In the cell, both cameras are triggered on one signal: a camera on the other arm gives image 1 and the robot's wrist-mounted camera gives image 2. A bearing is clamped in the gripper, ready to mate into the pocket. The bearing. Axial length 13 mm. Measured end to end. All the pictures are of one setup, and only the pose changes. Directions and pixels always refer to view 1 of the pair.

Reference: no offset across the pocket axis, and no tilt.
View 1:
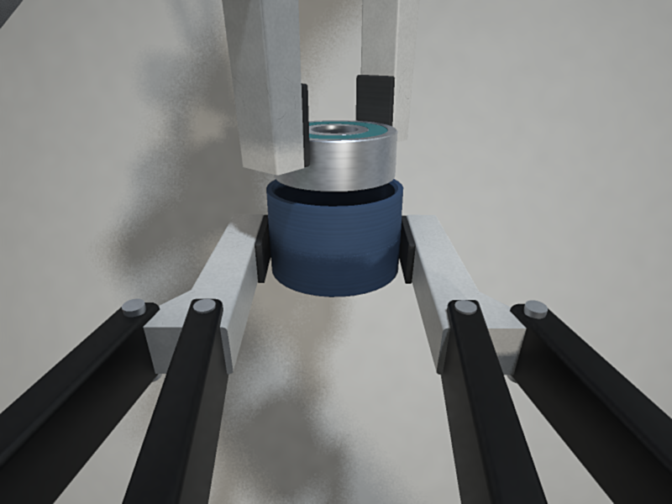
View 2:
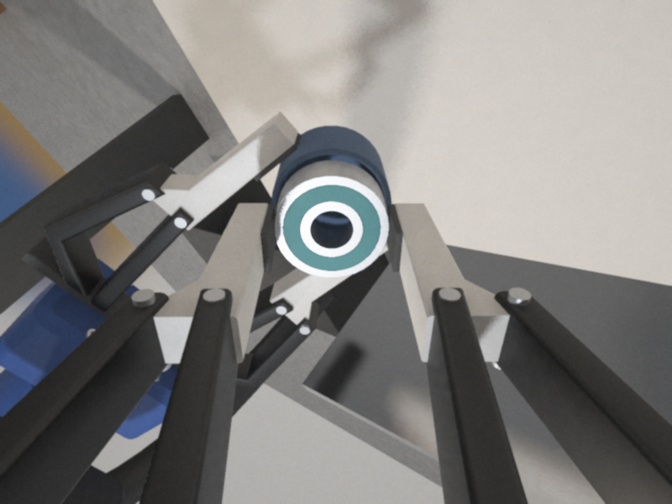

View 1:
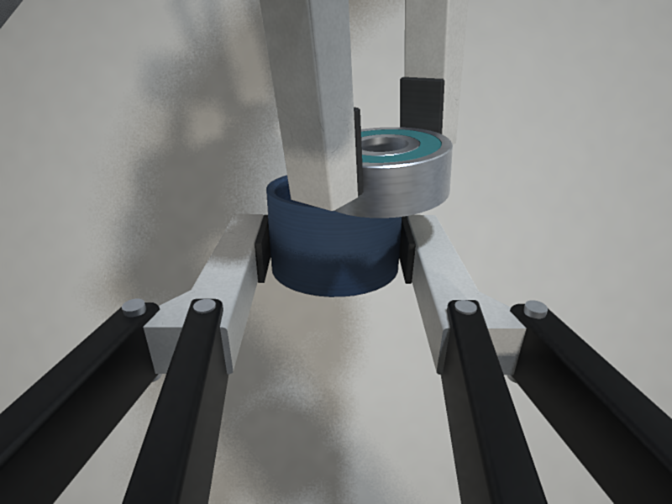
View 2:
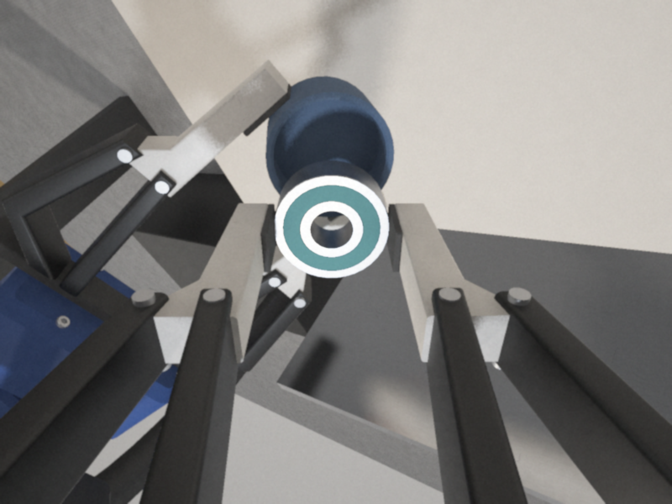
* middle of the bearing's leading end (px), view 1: (383, 190)
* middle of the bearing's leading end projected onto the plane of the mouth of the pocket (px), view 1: (383, 197)
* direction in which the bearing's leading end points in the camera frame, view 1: [0.07, 0.87, 0.49]

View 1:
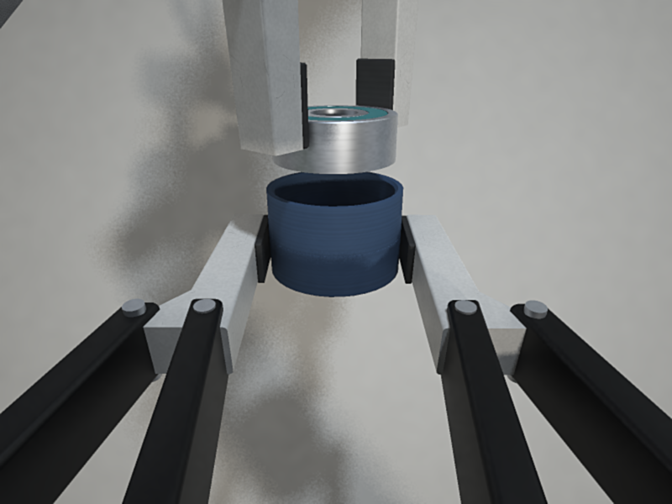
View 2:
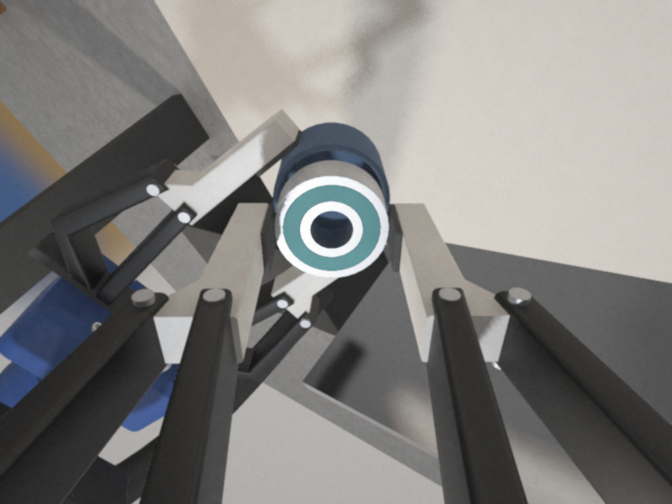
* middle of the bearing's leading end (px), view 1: (334, 158)
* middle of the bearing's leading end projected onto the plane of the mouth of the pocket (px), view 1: (334, 186)
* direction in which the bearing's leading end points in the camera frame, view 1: [0.00, 0.91, 0.42]

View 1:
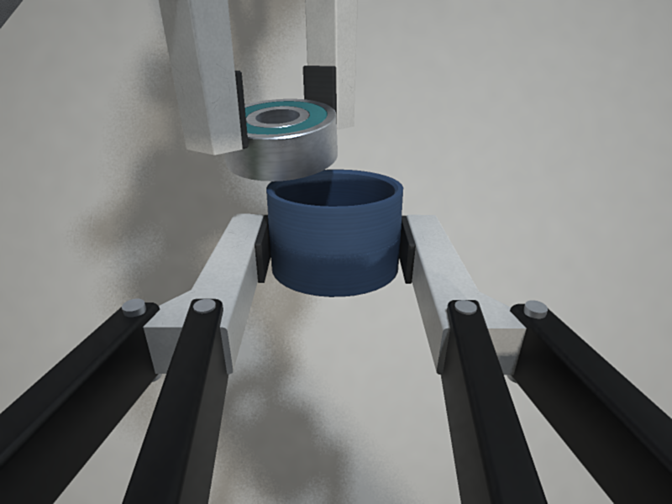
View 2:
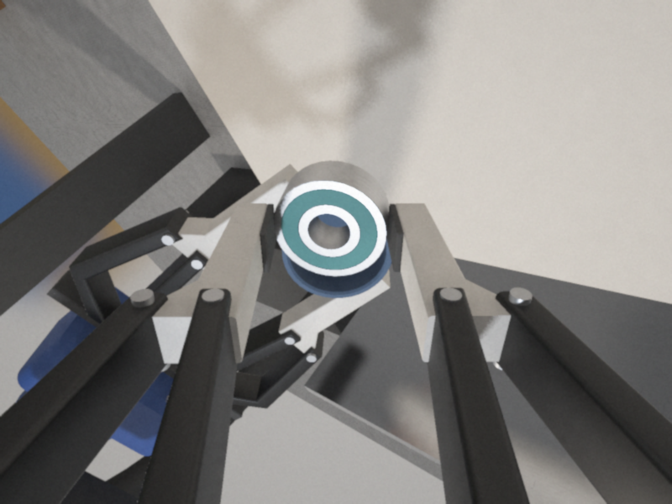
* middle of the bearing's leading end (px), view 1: (282, 156)
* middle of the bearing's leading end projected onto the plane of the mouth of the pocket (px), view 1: (283, 175)
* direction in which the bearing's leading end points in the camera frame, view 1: [0.04, 0.81, 0.58]

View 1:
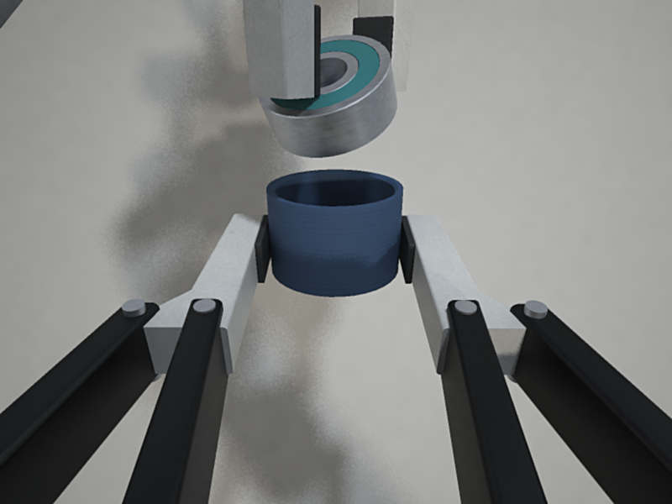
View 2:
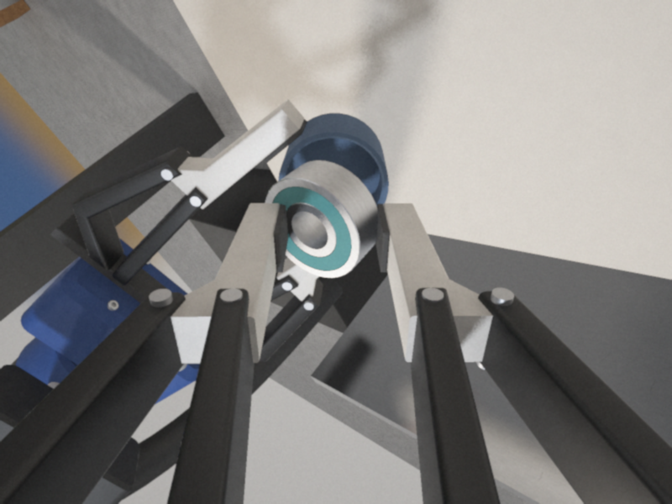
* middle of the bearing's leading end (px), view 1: (334, 113)
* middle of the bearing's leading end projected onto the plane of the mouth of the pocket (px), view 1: (334, 186)
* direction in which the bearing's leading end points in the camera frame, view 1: [0.24, 0.59, 0.77]

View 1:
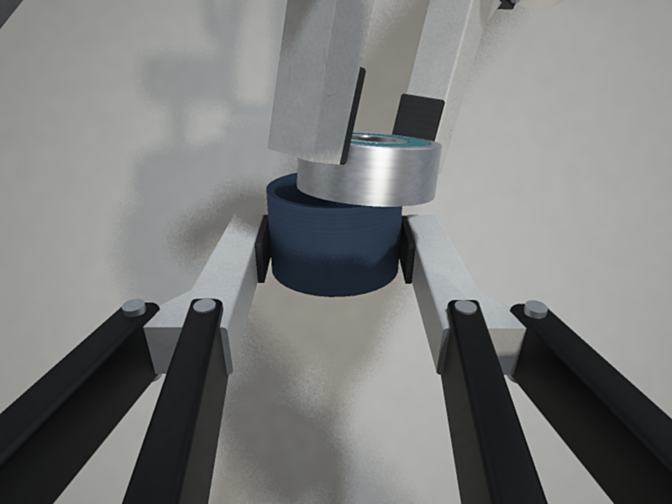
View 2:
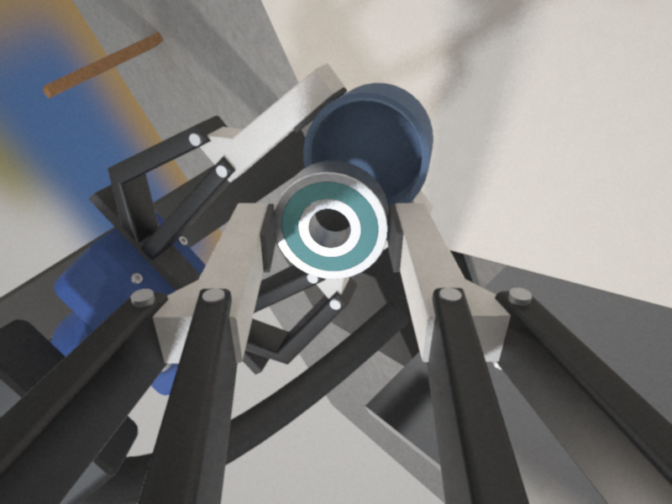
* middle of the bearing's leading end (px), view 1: (365, 189)
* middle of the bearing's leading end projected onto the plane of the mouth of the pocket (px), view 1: (365, 205)
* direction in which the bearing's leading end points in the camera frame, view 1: [-0.07, 0.94, 0.34]
